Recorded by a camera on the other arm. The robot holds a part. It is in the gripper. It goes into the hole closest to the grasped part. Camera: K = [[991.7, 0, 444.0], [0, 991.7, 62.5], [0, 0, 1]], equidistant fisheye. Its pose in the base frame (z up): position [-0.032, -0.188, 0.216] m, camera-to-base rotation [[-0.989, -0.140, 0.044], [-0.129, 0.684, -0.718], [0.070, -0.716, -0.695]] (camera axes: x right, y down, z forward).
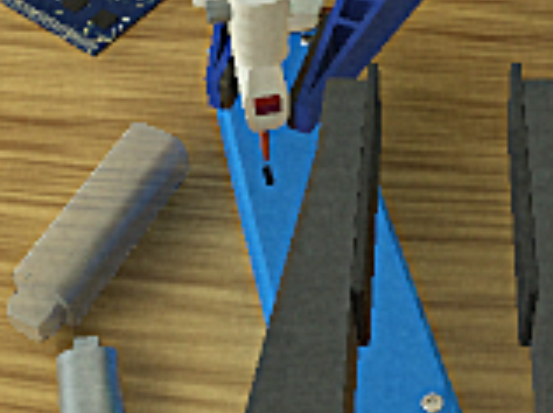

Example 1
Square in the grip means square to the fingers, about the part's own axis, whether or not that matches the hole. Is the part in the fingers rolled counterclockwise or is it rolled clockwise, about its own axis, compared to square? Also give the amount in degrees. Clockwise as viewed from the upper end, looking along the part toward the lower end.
Can't tell exactly from this view: somewhere between 9.0° counterclockwise and 56.0° counterclockwise. I'd look again from closer, or from another side.
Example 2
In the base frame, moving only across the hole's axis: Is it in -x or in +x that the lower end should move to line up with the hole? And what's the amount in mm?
+x, 1 mm
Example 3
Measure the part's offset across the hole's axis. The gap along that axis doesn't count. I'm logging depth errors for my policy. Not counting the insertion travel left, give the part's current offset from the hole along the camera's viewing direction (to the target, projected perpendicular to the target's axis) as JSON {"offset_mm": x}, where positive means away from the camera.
{"offset_mm": -2}
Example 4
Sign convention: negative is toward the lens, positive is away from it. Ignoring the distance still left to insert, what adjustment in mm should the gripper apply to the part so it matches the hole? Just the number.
2
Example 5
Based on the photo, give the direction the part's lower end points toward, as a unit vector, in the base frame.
[0.06, -0.12, -0.99]
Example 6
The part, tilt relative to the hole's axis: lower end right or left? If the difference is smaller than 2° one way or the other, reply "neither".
neither
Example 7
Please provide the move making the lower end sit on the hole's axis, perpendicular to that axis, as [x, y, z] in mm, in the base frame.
[0.5, -2.3, 0.0]
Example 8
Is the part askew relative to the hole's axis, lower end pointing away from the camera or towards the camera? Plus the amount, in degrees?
Away, 7.6°
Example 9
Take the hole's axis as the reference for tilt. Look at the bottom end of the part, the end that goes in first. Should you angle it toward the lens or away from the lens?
toward
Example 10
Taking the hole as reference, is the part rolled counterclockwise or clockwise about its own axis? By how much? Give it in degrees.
Hard to tell from this view: probably between 18.0° clockwise and 29.0° counterclockwise. A closer look or another angle would help.
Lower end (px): (265, 153)
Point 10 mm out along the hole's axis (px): (265, 147)
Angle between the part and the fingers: 90.0°
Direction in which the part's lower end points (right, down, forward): [-0.12, 0.62, 0.78]
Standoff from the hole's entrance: 11 mm
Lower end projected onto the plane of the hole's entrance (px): (268, 183)
